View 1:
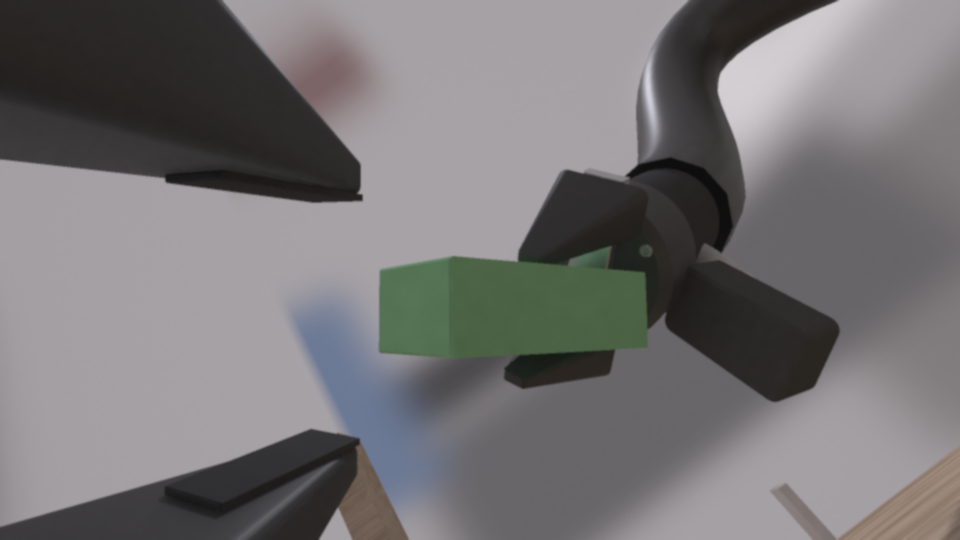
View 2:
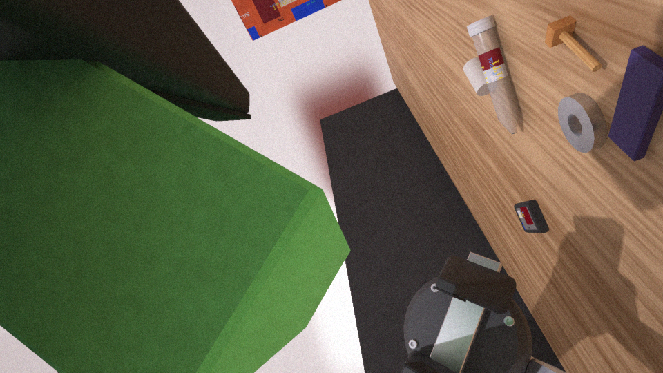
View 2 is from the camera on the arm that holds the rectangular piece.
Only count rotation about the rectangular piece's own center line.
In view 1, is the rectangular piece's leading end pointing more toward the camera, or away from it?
toward

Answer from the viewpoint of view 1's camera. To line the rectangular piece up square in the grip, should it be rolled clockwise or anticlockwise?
clockwise

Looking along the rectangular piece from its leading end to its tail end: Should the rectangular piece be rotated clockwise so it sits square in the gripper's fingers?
yes
